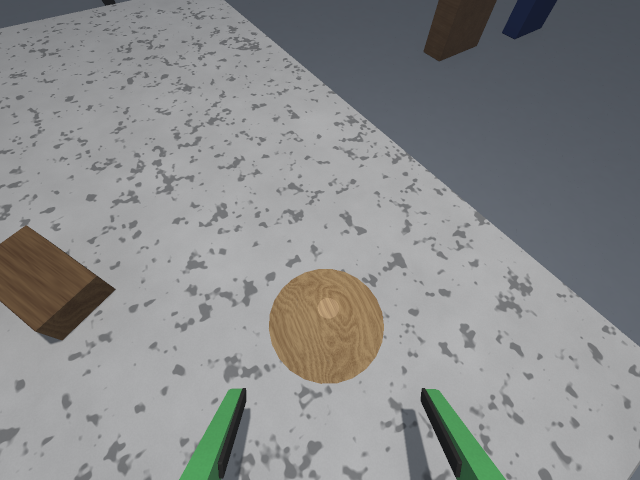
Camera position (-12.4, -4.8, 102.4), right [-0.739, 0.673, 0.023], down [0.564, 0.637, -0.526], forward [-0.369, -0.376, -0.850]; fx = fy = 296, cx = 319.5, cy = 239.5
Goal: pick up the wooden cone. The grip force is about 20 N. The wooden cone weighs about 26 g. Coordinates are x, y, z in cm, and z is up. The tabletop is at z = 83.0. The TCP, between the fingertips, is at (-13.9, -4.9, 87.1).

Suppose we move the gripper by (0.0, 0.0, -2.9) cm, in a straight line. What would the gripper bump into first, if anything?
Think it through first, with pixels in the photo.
Path of the gripper's tip: (334, 393) to (330, 398)
Height above the table: 4.1 cm to 1.2 cm
Nothing is in the way.
Answer: Nothing

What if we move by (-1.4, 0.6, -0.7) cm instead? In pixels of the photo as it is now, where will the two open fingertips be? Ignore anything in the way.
(280, 382) and (443, 383)

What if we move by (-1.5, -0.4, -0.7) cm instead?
(269, 364) and (427, 365)
